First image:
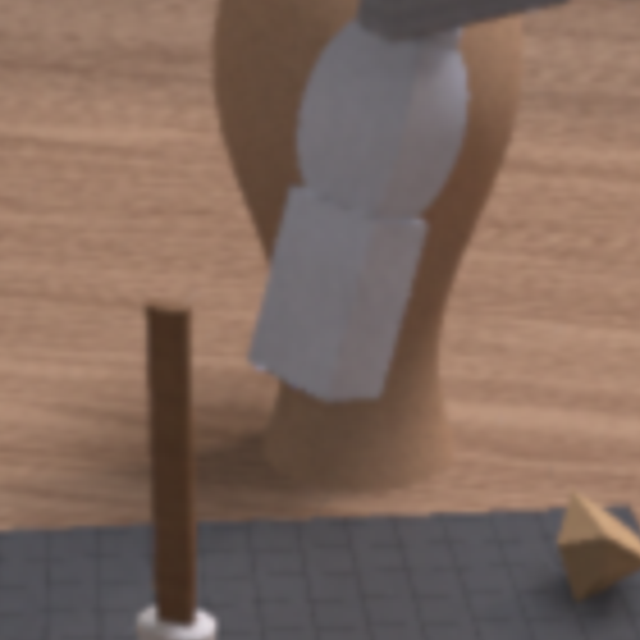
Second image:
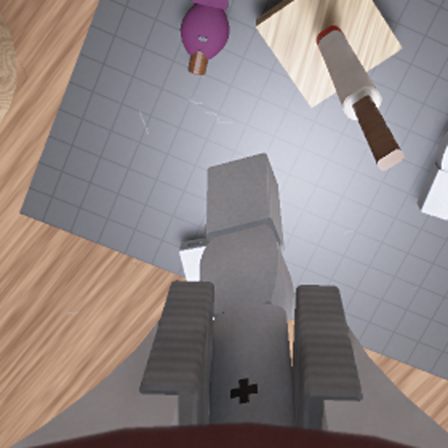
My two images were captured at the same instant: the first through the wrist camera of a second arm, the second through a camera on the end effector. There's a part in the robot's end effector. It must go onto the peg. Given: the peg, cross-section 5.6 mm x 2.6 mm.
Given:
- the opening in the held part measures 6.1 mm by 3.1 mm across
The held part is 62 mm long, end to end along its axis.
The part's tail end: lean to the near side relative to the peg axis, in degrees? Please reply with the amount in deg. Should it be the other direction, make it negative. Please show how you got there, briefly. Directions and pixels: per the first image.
If it were straight, the part would be seen about 65° from end-on
It's seen about 76° from end-on
Its tail end leans 76 - 65 = 11° to the far side, so its leading end points to the near side
Final answer: -11
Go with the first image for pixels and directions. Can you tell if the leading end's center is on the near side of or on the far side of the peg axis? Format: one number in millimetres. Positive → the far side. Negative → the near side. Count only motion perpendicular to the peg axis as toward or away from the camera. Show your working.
The first image: leading end at x=312, y=381, peg at x=167, y=304
The second image: leading end at x=243, y=176, peg at x=390, y=160
Let g be the gap along the axis, d the offset away from the first image's camera, and s the offset to the right in the first image
s ≈ 16.2 mm
In the first image it looks -8.4 mm out along the axis: 0.92 g + 0.39 d - 0.01 s = -8.4
In the second image it looks -9.8 mm out along the axis: 0.37 g + 0.76 d + 0.53 s = -9.8
Solving: g = 1.6 mm, d = -25.0 mm
Final answer: -25.0
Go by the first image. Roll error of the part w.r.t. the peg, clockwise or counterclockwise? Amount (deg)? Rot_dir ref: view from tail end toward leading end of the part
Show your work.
Across its leading end, its midline runs from x=271, y=361 to x=354, y=401
Matched to the peg, that would run from x=262, y=362 to x=363, y=399
So it's rolled about 17° clockwise
Final answer: 17° clockwise
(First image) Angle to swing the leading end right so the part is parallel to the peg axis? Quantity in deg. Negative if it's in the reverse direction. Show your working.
Leading end at x=312, y=381
30 mm back along its center line: x=385, y=106
If it were straight, that would be at x=315, y=108
The difference has a component of 73.7 px right
At about 9.84 px/mm, that's 73.7 / 9.84 = 7.5 mm
Its tail end leans asin(7.5 / 30) = 14° that way, so its leading end points left
Final answer: 14
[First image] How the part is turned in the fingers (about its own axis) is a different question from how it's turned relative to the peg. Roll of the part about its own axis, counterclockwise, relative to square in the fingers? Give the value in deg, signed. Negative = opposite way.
18
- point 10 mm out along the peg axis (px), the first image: x=165, y=224
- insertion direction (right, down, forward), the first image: [-0.02, 0.87, 0.49]
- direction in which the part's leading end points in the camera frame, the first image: [-0.26, 0.92, 0.30]
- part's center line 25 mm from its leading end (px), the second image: x=246, y=265
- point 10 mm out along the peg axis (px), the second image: x=399, y=177
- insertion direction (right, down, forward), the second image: [-0.01, -0.31, 0.95]
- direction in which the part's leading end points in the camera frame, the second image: [-0.05, -0.58, 0.81]
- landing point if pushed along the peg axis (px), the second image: x=243, y=173
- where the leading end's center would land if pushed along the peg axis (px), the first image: x=312, y=395
